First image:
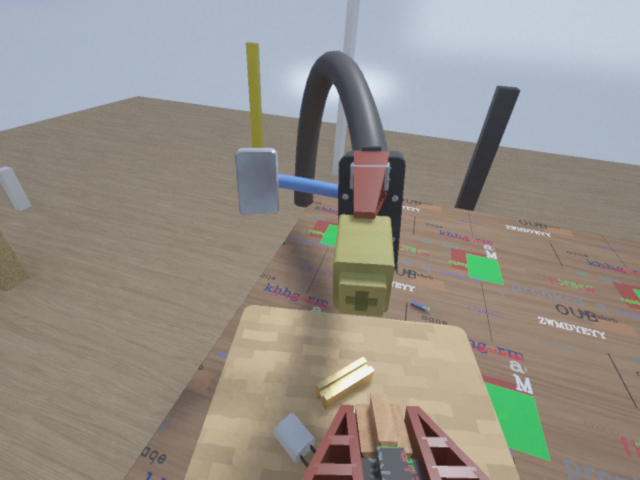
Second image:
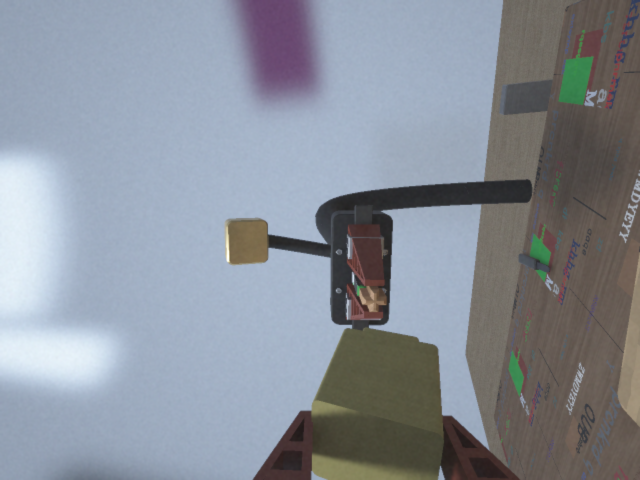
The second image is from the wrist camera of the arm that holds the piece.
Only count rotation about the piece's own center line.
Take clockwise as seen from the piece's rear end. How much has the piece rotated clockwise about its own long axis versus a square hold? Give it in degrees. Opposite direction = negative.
-1
